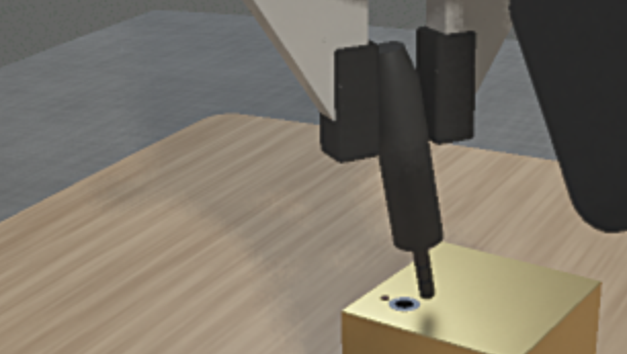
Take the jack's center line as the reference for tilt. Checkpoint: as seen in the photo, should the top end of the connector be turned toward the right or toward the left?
right
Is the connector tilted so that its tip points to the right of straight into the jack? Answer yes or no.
yes
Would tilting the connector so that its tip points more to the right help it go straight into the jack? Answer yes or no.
no
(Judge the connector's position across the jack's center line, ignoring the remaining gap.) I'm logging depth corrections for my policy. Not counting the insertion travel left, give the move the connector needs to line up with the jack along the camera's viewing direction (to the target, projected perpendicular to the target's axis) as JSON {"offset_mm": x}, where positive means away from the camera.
{"offset_mm": 2}
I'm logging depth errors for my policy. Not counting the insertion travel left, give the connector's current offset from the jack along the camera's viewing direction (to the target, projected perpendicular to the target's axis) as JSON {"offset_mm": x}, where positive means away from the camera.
{"offset_mm": -2}
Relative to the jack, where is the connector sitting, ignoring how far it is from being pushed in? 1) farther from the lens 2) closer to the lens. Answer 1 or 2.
2
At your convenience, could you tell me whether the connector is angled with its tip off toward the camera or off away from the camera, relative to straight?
Away
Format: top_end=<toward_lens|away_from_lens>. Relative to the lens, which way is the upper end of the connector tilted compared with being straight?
top_end=toward_lens
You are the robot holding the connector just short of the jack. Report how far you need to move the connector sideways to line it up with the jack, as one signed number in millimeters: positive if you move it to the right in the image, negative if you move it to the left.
-5 mm
